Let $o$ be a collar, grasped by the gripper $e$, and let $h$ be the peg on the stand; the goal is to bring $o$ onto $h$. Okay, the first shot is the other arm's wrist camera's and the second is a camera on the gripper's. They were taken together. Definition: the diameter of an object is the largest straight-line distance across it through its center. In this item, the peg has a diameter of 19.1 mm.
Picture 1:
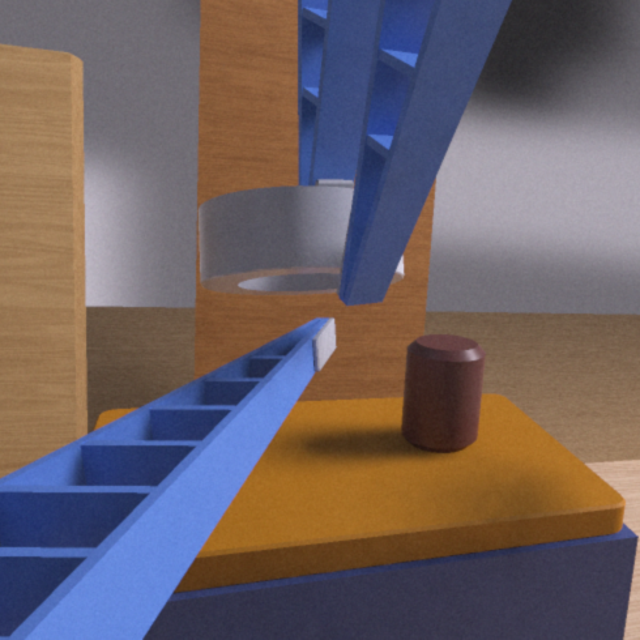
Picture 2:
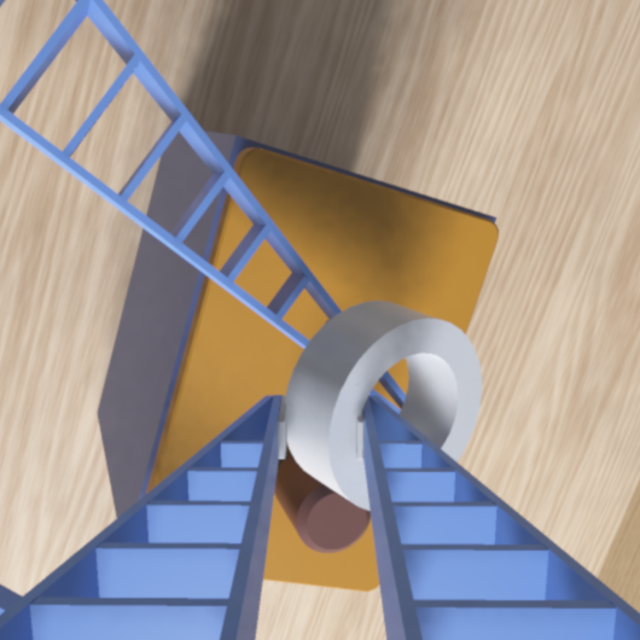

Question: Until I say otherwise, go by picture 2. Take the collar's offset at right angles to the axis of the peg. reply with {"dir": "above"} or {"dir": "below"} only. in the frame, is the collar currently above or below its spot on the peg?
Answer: {"dir": "above"}
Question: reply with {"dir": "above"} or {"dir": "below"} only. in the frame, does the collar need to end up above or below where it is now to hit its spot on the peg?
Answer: {"dir": "below"}
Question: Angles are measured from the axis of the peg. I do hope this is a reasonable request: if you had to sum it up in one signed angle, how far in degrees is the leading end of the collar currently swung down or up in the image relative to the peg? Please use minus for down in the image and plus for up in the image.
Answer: +3°
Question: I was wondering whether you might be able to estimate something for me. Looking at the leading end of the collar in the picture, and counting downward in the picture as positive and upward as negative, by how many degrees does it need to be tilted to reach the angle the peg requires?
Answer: +3°
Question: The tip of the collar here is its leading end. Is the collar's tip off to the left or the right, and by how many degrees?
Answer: The left, 19°
